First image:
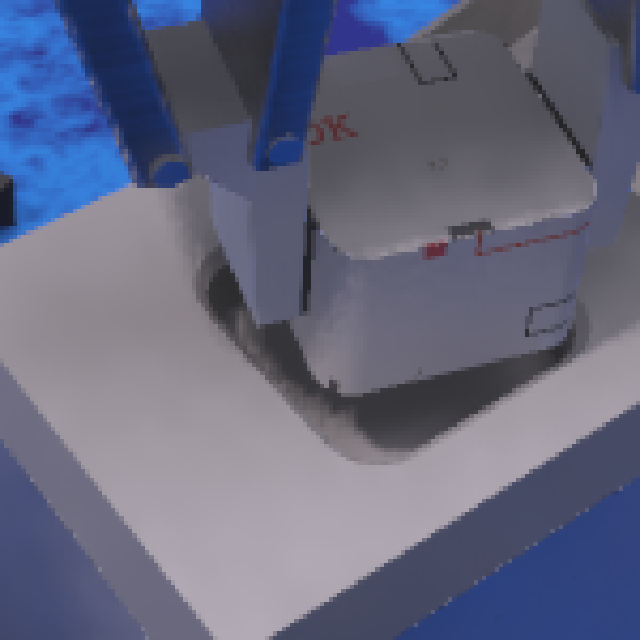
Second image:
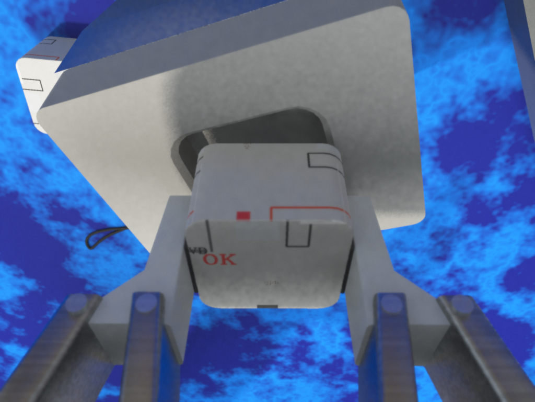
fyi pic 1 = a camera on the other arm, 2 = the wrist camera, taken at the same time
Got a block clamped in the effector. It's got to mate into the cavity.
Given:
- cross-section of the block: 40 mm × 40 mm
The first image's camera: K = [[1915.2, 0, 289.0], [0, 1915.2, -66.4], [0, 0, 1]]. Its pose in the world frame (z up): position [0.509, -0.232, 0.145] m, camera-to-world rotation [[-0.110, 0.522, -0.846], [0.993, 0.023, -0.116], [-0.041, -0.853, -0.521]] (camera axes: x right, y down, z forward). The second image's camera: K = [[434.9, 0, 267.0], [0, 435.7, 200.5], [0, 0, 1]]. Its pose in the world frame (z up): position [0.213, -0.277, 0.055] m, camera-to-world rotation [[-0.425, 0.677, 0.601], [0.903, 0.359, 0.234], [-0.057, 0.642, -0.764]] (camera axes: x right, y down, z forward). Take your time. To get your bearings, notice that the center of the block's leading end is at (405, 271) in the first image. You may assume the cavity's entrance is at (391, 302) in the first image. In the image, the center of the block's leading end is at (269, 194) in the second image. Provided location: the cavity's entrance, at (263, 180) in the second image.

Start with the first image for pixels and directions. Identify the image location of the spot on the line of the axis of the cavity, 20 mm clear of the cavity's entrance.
(400, 208)
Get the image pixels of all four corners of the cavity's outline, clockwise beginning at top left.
(187, 274), (411, 160), (598, 331), (366, 471)
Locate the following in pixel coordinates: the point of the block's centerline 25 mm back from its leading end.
(419, 149)
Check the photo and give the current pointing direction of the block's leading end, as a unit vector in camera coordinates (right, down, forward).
[-0.05, 0.80, 0.60]
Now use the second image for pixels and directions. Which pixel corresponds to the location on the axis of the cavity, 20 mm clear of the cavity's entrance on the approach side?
(262, 229)
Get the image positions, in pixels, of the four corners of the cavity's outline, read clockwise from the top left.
(168, 143), (316, 106), (346, 212), (224, 235)
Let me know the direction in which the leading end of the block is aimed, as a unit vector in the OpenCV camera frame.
[0.01, -0.73, 0.68]
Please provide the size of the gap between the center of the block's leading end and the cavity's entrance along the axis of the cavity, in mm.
6.1 mm
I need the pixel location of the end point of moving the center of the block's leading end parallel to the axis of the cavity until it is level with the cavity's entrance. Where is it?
(269, 180)
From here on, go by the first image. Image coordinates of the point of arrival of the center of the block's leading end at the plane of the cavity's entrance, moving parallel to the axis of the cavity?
(402, 298)
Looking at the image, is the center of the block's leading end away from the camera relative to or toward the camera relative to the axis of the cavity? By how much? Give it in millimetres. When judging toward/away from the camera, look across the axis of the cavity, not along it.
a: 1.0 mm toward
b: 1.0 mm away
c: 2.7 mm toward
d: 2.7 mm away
b
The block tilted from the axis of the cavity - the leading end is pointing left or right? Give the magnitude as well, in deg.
left, 0.6°
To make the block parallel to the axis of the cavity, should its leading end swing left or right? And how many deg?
right, 0.6°
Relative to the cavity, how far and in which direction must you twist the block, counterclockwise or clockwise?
Twist it 17.4° counterclockwise.
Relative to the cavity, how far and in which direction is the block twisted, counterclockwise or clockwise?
It's twisted 17.4° clockwise.
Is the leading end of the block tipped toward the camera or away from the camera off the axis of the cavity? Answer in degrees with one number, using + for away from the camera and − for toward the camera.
-0.4
